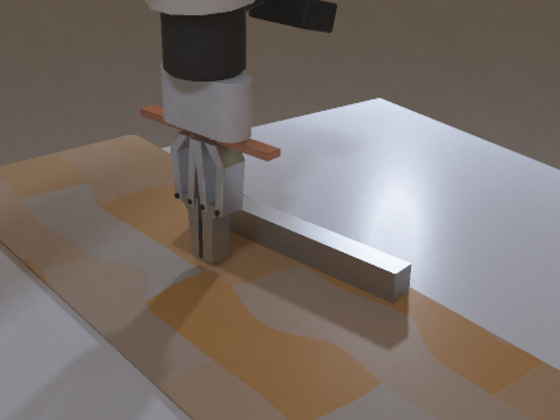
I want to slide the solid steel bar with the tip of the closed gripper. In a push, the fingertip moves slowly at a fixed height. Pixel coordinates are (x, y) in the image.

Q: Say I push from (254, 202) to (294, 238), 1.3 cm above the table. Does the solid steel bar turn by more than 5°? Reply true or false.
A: true
